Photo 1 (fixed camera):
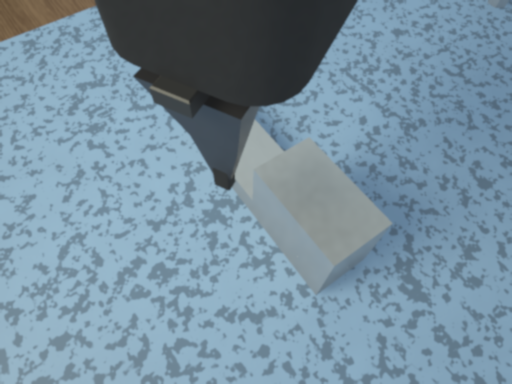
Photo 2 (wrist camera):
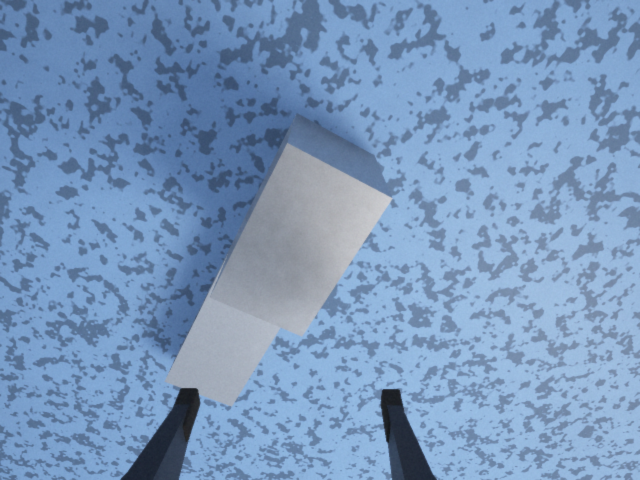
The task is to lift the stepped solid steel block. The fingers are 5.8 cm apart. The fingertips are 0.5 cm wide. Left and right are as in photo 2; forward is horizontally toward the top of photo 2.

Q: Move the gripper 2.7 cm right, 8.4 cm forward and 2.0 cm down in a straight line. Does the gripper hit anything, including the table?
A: No.
